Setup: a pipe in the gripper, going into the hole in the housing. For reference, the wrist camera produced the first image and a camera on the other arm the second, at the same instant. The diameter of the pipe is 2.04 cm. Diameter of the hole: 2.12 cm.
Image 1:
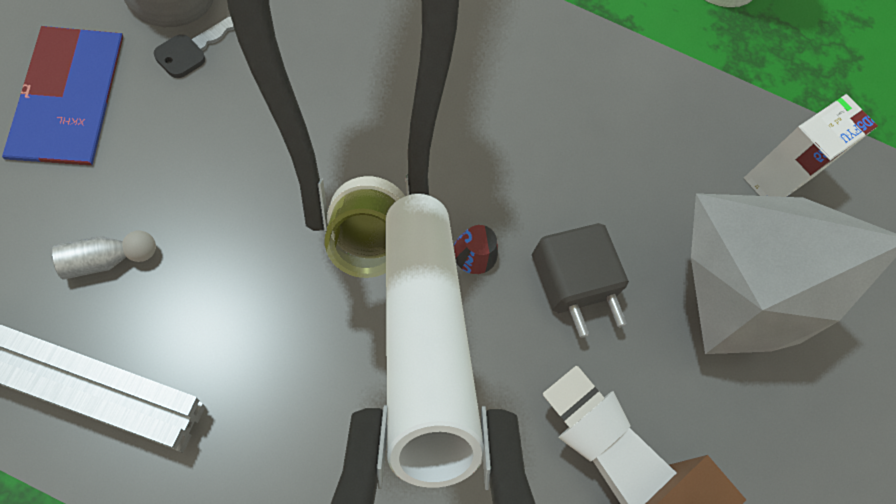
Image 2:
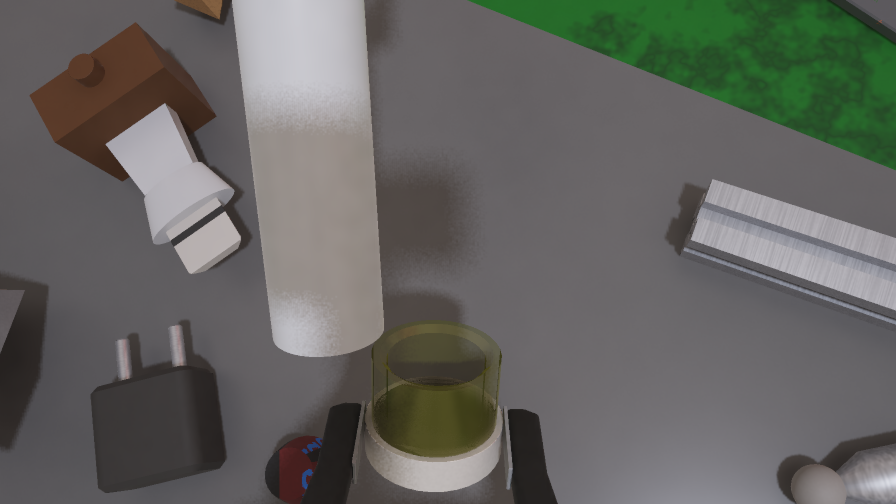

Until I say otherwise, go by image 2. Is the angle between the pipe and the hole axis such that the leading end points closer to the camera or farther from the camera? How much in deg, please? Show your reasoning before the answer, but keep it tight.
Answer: Leading end at [329, 330]
50 mm back along its center line: [303, 51]
If it were straight, that would be at [319, 53]
The difference has a component of 4.6 px farther from the camera
At about 1.15 px/mm, that's 4.6 / 1.15 = 4.0 mm
Its rear end leans asin(4.0 / 50) = 5° that way, so its leading end points closer to the camera
Answer: closer, 5 deg
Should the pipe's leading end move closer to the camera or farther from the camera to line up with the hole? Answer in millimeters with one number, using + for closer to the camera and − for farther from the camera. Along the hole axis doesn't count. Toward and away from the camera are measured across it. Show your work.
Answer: Image 2: leading end at [329, 330], hole at [436, 352]
Image 1: leading end at [417, 221], hole at [364, 244]
Let g be the gap along the axis, d the offset away from image 2's camera, and s the offset to the right in image 2
s ≈ -21.2 mm
In image 2 it looks 3.3 mm out along the axis: 0.84 g + 0.53 d + 0.04 s = 3.3
In image 1 it looks -10.3 mm out along the axis: 0.49 g + 0.81 d + 0.31 s = -10.3
Solving: g = 12.7 mm, d = -12.3 mm
Answer: -12.3
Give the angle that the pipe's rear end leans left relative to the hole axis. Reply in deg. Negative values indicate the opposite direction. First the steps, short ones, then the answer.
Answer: Leading end at [329, 330]
50 mm back along its center line: [303, 51]
If it were straight, that would be at [319, 53]
The difference has a component of 18.7 px left
At about 6.37 px/mm, that's 18.7 / 6.37 = 2.9 mm
Its rear end leans asin(2.9 / 50) = 3° that way, so its leading end points right
Answer: 3
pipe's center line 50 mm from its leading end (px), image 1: [425, 319]
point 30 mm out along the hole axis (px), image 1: [354, 290]
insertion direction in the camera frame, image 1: [-0.01, -0.49, 0.87]
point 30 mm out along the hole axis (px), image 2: [441, 220]
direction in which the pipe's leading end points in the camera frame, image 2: [0.03, 0.94, 0.34]
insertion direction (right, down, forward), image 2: [-0.04, 0.91, 0.41]
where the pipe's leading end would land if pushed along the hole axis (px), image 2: [331, 387]
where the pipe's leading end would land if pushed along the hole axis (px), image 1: [418, 204]
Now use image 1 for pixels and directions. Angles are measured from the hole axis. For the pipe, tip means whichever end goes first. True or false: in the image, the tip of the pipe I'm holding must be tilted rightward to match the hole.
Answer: True
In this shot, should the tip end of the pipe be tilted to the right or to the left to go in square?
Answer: It should be tilted to the right.
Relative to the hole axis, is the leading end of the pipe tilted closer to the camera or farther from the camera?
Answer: closer
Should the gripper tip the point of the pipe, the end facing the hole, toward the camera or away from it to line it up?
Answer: Away from it
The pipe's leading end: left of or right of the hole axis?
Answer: right
